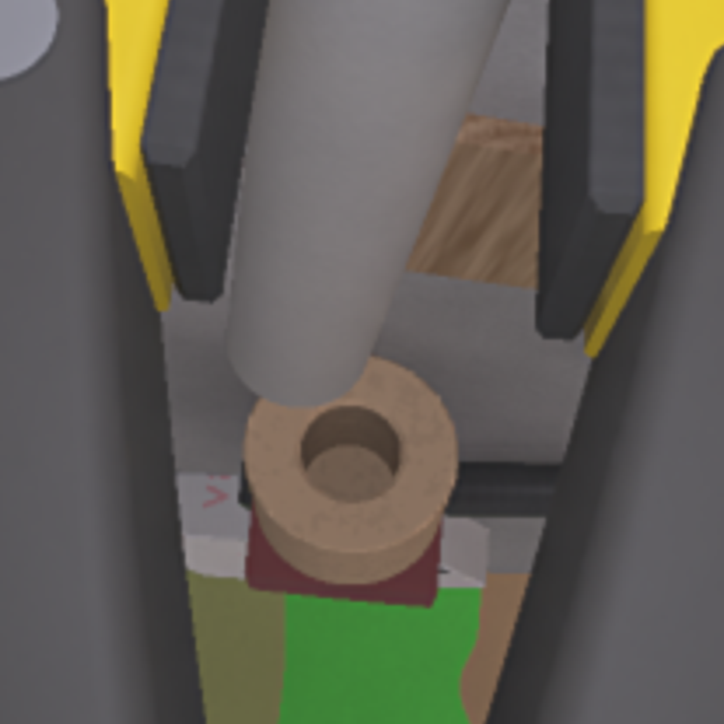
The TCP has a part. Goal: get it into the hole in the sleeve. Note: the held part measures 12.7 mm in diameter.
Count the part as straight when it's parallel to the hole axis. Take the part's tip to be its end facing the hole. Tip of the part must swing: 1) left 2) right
2
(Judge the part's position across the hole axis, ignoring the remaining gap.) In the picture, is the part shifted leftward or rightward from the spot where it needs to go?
It's shifted leftward.
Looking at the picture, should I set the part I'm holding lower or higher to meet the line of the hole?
higher
